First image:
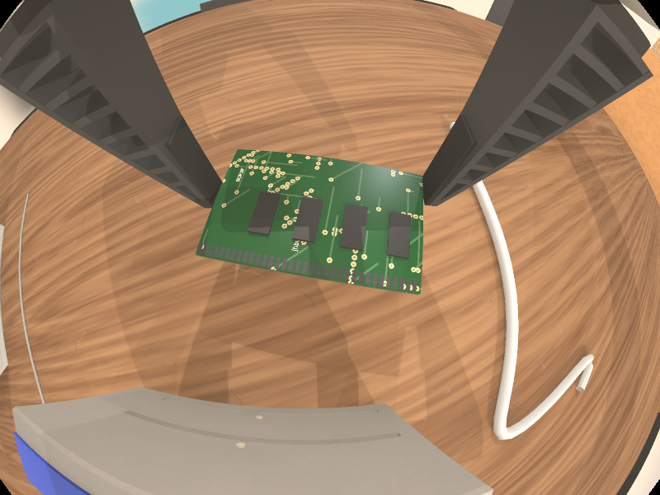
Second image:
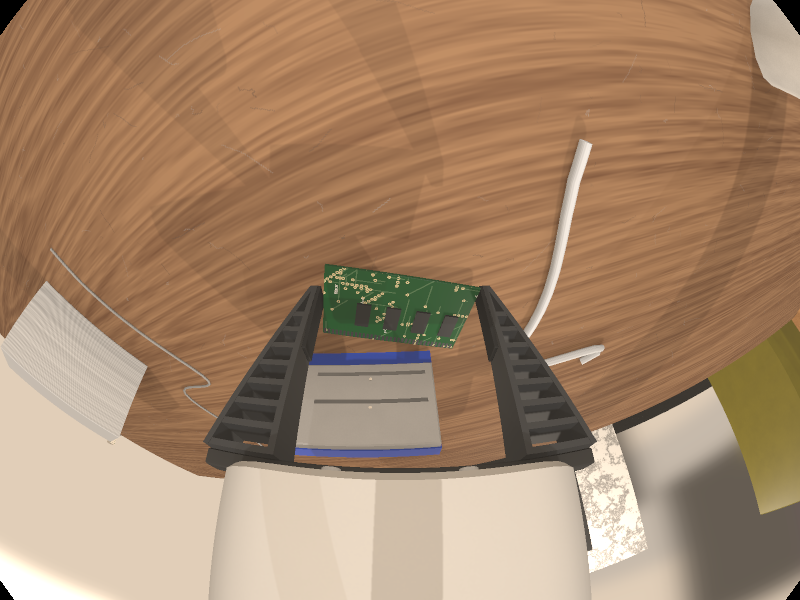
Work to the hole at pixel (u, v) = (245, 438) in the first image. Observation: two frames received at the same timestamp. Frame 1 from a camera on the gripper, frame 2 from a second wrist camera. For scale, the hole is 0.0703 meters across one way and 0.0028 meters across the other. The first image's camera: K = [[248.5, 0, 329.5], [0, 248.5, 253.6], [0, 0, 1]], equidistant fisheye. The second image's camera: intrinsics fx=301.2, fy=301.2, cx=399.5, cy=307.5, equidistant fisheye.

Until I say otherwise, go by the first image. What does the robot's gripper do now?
Swing the gripped part's tail end 11° to the left, pivoting on its leading end. Twist it 2° anticlockwise, as seen from its tail end. Shift the gripped part 14.8 mm to the left and 11.6 mm nearer to the camera. Then slide it straight in.
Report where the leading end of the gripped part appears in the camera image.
[301, 275]
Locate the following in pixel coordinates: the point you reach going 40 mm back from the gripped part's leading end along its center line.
[326, 164]
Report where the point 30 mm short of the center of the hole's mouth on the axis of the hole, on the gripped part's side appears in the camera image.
[242, 312]
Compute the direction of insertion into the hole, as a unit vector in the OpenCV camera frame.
[0.02, 0.95, -0.31]
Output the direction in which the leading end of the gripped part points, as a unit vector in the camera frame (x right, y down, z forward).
[-0.17, 0.93, -0.33]
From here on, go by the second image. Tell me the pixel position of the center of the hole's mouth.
[370, 401]
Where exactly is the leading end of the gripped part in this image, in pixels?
[389, 340]
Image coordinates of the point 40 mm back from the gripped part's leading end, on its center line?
[404, 281]
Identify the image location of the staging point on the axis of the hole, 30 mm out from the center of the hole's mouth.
[365, 375]
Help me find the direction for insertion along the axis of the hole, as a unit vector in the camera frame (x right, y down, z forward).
[0.00, 0.71, 0.70]
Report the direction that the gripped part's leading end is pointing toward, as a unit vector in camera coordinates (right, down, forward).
[-0.19, 0.71, 0.68]
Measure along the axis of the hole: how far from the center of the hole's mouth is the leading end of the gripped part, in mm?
41.7 mm
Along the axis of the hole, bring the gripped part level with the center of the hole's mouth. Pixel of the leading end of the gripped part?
[391, 381]
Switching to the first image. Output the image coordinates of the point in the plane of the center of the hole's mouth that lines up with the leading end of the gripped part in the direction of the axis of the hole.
[304, 422]
